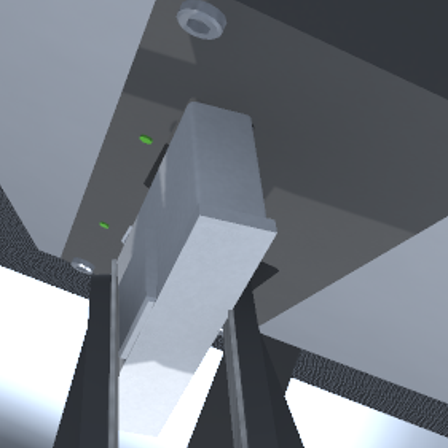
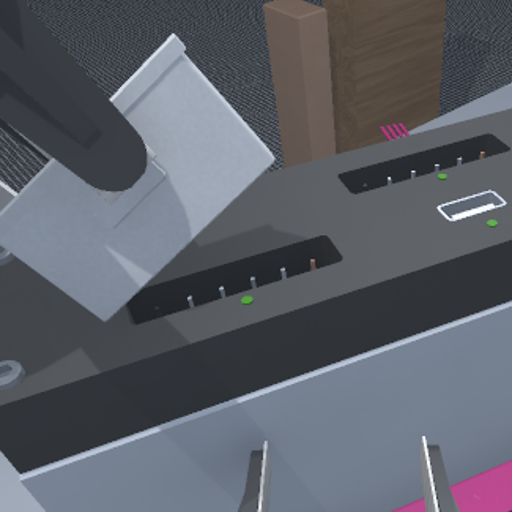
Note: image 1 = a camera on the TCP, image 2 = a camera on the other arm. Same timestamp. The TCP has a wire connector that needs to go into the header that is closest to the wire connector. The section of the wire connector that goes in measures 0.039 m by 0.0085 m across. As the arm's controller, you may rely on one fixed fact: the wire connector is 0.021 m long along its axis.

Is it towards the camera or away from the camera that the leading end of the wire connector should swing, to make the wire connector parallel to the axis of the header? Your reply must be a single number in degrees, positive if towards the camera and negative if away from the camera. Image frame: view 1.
30
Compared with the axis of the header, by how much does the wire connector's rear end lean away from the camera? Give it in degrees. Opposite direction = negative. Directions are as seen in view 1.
-30
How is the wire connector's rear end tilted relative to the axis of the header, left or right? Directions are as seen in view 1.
right
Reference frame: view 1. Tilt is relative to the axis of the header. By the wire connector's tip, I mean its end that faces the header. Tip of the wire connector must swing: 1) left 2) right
2
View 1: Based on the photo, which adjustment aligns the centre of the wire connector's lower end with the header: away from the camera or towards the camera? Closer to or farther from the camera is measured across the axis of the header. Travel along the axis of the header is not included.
away
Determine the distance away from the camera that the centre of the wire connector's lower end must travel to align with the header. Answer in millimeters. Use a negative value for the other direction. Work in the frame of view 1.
6.3
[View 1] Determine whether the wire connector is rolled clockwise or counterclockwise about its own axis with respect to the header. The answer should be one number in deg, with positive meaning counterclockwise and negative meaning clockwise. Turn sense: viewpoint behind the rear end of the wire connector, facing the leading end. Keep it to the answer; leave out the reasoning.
-3
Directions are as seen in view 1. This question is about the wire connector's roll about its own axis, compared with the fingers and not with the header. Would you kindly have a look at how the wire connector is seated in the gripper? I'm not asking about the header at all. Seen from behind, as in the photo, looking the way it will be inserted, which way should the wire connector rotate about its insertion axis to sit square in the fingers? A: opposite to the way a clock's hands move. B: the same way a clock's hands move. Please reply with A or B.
A
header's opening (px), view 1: (192, 159)
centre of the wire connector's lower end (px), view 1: (170, 213)
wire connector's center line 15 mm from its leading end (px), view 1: (174, 297)
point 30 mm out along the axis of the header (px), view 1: (110, 347)
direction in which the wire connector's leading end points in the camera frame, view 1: [-0.03, -0.63, 0.77]
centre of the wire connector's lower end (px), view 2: (187, 236)
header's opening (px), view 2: (235, 277)
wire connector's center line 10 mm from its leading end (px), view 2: (139, 192)
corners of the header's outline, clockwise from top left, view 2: (122, 294), (326, 233), (345, 260), (131, 326)
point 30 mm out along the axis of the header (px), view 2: (197, 116)
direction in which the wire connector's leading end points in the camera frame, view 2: [0.61, 0.58, 0.55]
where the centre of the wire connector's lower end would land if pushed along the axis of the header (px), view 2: (202, 287)
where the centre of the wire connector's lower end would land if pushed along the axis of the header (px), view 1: (200, 144)
